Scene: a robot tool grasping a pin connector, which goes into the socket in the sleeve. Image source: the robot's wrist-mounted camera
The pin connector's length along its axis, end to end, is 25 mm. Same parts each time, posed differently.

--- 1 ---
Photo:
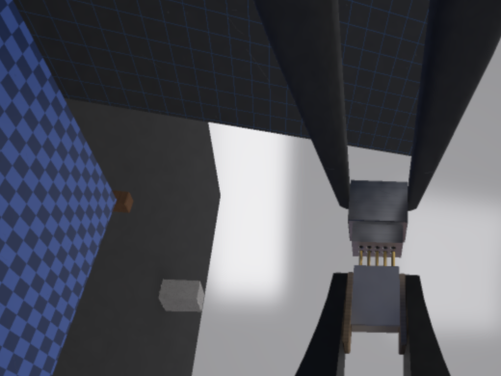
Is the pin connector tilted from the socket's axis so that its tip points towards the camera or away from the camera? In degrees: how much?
0°
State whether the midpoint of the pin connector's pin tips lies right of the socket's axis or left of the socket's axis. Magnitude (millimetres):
0.0 mm
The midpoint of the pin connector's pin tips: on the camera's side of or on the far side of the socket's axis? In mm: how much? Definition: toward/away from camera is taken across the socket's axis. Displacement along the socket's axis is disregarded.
0.0 mm
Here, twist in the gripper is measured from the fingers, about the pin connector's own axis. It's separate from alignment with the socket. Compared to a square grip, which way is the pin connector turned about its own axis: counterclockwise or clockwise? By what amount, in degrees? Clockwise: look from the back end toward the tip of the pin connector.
0°
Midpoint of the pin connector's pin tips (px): (377, 254)

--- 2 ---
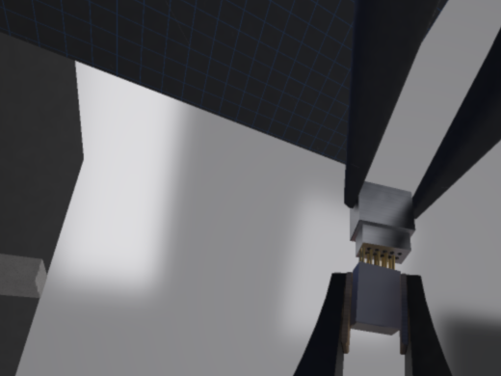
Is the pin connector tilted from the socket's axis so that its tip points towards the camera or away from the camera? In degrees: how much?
Towards, 1°
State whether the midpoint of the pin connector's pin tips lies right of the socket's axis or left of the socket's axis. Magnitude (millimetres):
Left, 2.0 mm
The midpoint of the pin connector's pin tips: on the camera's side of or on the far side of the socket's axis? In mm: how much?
Camera's side, 0.8 mm
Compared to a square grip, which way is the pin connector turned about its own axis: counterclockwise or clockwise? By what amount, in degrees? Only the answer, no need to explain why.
Clockwise, 22°
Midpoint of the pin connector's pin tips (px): (377, 254)

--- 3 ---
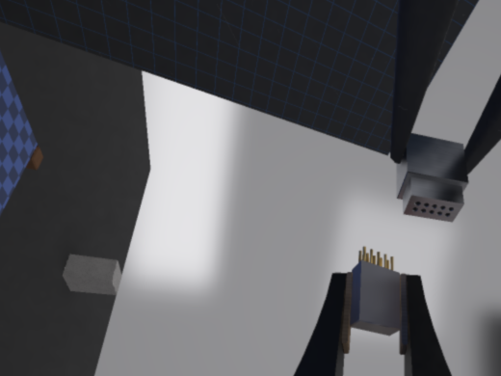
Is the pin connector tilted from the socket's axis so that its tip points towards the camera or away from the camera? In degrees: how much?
0°
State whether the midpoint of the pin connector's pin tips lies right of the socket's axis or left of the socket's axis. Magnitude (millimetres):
Left, 17.6 mm
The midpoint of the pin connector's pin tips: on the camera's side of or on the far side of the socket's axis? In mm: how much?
Far side, 11.2 mm
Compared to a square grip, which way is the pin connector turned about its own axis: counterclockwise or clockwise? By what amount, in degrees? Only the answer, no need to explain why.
Clockwise, 30°
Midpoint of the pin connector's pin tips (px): (376, 254)

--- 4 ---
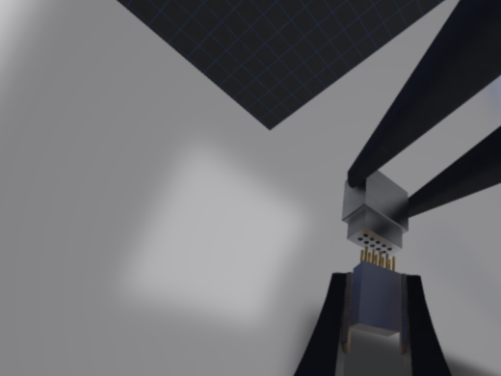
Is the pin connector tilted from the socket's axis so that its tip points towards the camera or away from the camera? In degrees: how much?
Towards, 2°
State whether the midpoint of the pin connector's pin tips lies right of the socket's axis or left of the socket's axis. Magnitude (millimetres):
Right, 1.1 mm
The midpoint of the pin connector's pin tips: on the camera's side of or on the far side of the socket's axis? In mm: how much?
Far side, 2.1 mm
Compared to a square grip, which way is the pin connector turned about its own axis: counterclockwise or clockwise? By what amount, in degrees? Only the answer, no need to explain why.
Clockwise, 31°
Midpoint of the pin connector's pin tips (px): (378, 253)

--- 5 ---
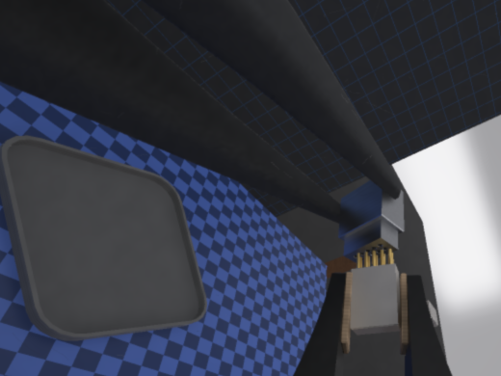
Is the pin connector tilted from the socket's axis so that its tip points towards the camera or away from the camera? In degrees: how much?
Towards, 2°
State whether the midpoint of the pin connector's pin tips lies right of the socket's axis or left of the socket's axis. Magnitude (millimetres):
Right, 1.4 mm
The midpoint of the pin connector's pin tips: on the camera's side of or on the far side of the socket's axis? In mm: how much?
Camera's side, 1.2 mm
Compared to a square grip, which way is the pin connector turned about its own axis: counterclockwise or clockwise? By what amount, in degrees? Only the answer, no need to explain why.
Counterclockwise, 14°
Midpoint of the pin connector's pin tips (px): (374, 253)
